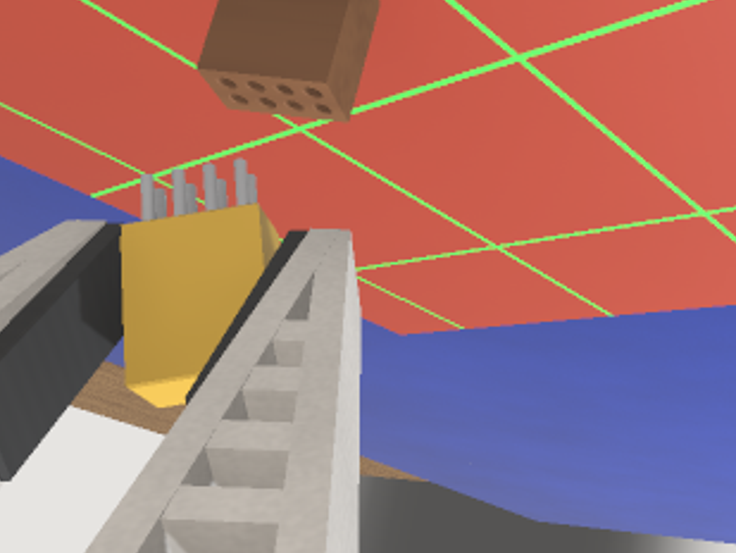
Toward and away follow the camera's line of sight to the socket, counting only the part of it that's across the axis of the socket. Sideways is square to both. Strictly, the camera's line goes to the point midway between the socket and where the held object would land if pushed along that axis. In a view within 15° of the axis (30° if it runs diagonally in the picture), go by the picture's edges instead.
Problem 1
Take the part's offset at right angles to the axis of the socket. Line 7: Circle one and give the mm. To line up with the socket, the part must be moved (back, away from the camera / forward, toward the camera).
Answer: Forward, toward the camera, 3.8 mm
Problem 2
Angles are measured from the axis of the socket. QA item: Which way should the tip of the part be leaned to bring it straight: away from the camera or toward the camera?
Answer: The tip should be leaned 11° toward the camera.
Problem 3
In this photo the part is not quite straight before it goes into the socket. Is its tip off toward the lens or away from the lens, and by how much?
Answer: Away from the lens, 11°
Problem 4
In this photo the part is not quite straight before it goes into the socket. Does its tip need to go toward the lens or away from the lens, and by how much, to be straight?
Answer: Toward the lens, 11°
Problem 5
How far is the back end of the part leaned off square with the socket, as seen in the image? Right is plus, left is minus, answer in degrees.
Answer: 17°
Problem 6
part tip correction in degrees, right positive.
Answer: 17
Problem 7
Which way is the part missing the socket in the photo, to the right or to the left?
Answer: It's missing it to the left.
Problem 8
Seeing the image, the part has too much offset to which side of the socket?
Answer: The left
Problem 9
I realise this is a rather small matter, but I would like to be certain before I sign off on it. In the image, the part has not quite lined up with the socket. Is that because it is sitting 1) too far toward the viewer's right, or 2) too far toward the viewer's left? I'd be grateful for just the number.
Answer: 2
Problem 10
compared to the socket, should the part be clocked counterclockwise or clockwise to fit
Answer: counterclockwise
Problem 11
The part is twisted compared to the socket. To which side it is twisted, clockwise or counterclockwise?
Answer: Clockwise
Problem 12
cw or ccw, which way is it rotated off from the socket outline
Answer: cw
